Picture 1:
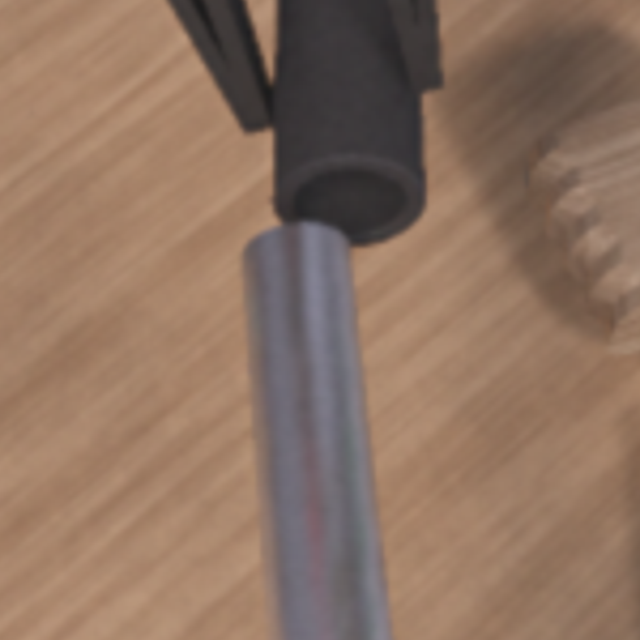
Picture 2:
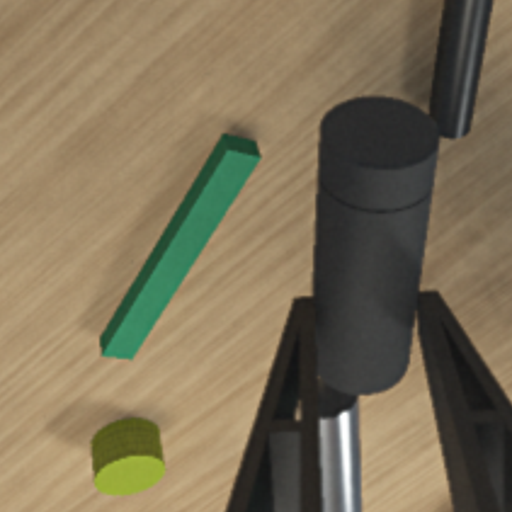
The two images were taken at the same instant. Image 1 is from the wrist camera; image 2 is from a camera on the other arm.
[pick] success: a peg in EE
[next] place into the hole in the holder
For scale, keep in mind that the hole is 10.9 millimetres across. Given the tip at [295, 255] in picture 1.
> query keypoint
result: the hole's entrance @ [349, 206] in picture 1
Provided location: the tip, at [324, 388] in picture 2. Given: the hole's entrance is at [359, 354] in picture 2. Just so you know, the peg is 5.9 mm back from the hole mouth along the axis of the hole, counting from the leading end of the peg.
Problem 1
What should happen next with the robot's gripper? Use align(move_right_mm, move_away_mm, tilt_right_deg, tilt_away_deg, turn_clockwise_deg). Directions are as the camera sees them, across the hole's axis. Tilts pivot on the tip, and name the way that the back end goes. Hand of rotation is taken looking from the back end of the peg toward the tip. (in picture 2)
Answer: align(4.8, 2.0, -4, -2, 0)
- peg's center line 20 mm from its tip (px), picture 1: [312, 438]
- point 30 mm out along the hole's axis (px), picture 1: [352, 480]
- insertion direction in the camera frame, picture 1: [0.03, -0.88, 0.48]
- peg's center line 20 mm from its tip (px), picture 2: [328, 464]
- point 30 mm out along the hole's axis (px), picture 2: [348, 473]
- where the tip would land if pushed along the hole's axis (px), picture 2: [326, 362]
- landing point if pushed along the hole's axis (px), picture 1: [296, 205]
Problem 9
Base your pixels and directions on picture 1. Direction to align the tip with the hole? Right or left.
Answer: right
